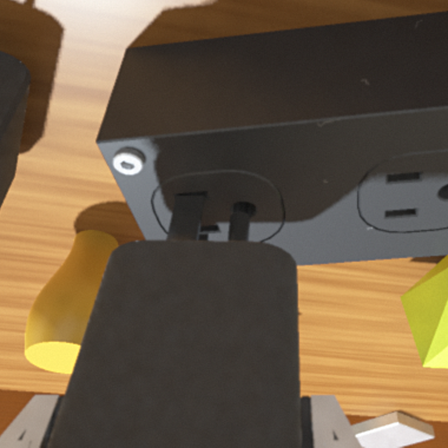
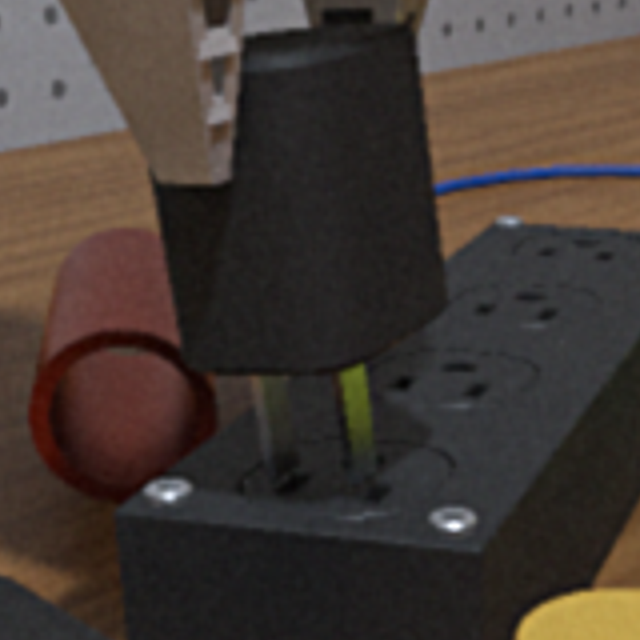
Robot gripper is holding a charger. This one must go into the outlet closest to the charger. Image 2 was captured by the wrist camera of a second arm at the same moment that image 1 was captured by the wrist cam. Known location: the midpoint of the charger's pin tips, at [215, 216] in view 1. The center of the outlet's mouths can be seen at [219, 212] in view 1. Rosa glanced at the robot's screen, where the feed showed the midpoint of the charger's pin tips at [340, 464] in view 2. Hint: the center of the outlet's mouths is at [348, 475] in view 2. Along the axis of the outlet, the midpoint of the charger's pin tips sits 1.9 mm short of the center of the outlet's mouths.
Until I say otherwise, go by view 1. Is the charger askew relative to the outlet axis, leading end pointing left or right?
right
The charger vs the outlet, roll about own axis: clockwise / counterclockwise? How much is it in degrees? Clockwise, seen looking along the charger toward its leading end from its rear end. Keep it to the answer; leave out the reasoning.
7° clockwise
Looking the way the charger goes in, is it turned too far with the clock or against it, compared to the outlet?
With it
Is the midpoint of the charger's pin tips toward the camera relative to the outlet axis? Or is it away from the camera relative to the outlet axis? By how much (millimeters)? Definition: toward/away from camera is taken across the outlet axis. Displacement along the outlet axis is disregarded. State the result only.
0.6 mm toward
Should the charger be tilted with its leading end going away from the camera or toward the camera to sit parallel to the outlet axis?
toward
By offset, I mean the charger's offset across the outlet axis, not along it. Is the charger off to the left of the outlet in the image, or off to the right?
It's off to the left.
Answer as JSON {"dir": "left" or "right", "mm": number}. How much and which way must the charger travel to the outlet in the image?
{"dir": "right", "mm": 0.9}
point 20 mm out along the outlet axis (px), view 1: [213, 286]
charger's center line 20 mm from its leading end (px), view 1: [205, 287]
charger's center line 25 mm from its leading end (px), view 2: [315, 293]
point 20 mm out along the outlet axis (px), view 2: [342, 340]
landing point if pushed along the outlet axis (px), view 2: [341, 476]
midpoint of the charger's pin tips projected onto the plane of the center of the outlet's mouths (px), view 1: [215, 210]
